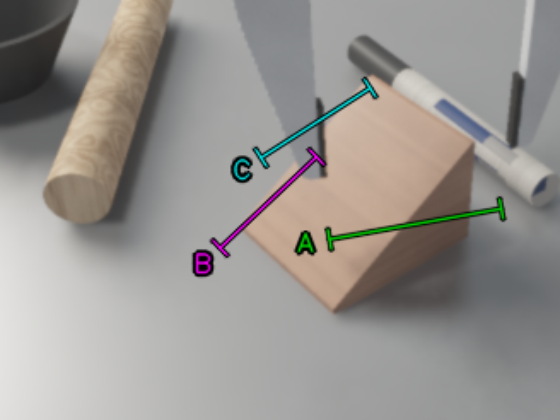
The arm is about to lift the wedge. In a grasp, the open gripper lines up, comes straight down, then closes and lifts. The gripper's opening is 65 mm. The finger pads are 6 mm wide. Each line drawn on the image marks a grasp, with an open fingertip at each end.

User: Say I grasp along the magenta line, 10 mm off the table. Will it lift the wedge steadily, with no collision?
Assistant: No.
